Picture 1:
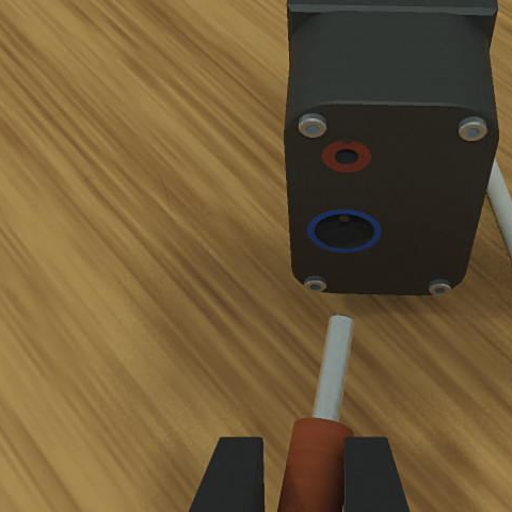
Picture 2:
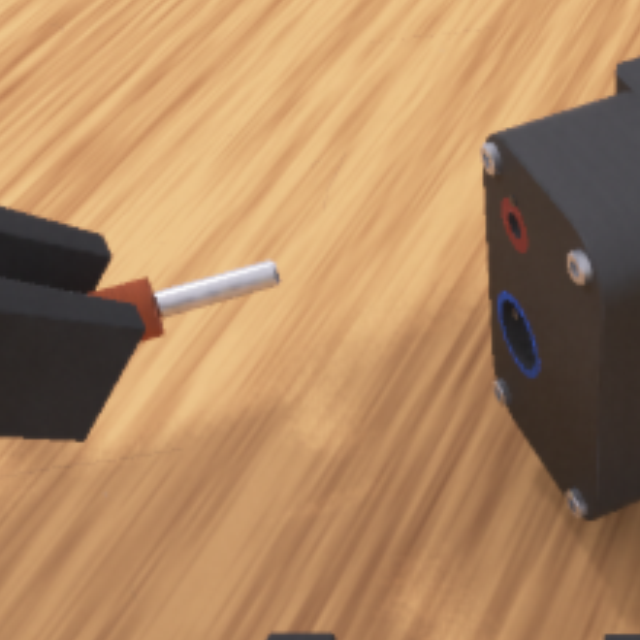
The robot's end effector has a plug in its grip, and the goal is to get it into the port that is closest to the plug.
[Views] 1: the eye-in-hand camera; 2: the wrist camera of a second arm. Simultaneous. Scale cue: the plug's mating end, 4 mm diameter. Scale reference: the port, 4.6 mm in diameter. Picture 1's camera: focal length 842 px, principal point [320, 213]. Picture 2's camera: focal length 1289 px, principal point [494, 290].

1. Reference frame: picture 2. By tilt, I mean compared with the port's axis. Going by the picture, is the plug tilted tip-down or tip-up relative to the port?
tip-down

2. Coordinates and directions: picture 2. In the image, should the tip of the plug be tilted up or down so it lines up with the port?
up

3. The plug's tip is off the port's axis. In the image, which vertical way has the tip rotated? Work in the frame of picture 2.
Down

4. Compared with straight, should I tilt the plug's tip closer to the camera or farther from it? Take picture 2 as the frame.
Farther from the camera.

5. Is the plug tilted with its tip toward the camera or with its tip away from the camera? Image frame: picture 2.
It's tilted 8° with its tip toward the camera.

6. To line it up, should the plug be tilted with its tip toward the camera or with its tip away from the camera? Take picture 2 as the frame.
Tilt it 8° with its tip away from the camera.

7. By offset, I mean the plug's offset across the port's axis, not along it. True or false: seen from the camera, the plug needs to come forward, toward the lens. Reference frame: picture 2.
False

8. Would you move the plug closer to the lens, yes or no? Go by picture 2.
No

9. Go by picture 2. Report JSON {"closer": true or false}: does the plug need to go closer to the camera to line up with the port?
{"closer": false}

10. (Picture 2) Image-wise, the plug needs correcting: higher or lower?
Lower

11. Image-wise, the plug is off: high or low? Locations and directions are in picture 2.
High

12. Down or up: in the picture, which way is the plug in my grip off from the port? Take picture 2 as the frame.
up
